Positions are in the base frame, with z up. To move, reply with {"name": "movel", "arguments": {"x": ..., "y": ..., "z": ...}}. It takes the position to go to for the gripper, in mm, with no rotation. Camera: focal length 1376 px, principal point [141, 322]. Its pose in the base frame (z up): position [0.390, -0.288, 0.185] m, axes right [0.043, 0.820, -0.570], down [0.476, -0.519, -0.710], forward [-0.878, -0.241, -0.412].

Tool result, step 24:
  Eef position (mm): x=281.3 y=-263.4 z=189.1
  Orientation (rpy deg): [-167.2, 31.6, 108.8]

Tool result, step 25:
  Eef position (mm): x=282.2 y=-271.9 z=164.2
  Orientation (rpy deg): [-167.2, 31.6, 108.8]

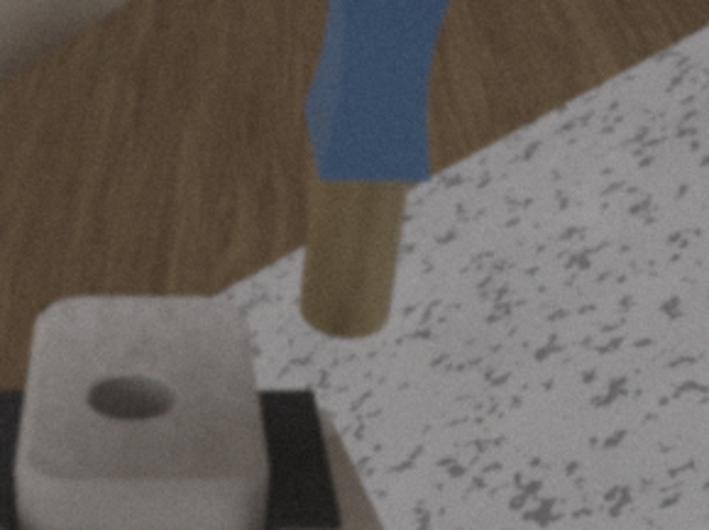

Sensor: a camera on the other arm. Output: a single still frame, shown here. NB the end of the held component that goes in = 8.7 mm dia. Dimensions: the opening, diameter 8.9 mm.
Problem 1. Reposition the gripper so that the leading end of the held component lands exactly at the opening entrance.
{"name": "movel", "arguments": {"x": 279.6, "y": -294.5, "z": 167.4}}
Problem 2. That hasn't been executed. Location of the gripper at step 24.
x=281.3 y=-263.4 z=189.1
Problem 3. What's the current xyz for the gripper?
x=282.2 y=-271.9 z=164.2
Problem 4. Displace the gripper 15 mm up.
{"name": "movel", "arguments": {"x": 282.2, "y": -271.9, "z": 179.2}}
